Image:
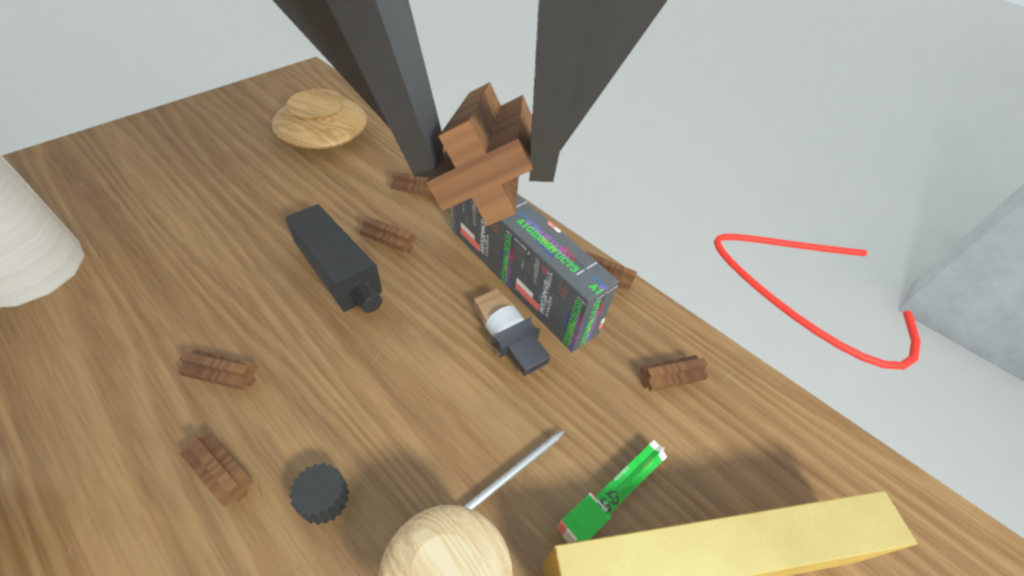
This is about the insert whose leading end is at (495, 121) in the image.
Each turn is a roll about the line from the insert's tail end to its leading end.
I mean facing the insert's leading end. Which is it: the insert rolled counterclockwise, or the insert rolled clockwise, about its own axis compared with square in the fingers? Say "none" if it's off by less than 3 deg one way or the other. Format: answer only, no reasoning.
Clockwise
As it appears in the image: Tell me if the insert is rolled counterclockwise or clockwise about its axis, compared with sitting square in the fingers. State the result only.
Counterclockwise
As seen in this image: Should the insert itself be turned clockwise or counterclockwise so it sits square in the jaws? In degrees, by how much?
27 deg clockwise
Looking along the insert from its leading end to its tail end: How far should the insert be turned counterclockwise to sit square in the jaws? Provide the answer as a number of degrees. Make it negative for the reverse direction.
27
